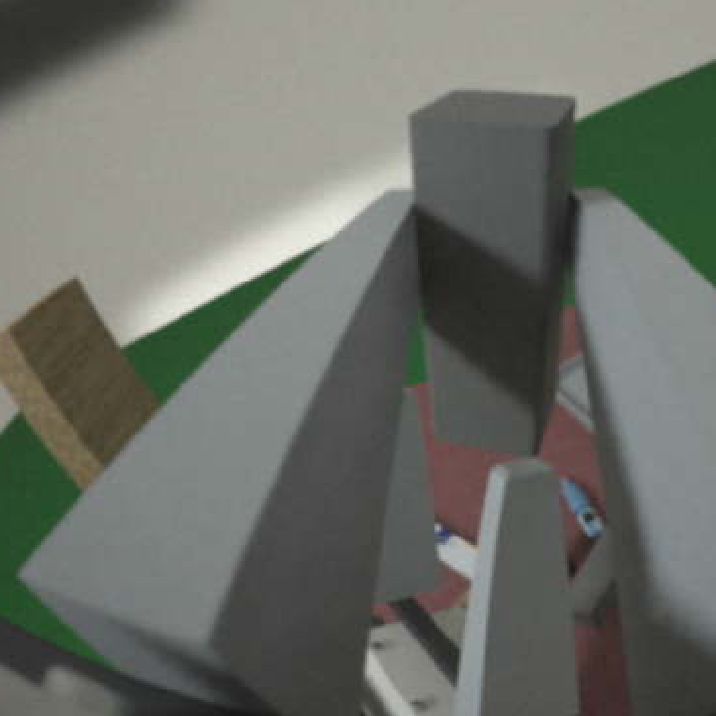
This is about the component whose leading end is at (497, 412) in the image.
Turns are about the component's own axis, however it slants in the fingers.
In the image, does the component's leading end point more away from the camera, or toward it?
Away

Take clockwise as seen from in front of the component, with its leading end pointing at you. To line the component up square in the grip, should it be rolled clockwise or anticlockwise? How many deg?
Clockwise, 16°

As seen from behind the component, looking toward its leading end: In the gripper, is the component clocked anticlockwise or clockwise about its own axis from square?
Clockwise

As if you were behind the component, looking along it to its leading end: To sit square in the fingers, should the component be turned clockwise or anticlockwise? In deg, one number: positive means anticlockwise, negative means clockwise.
16
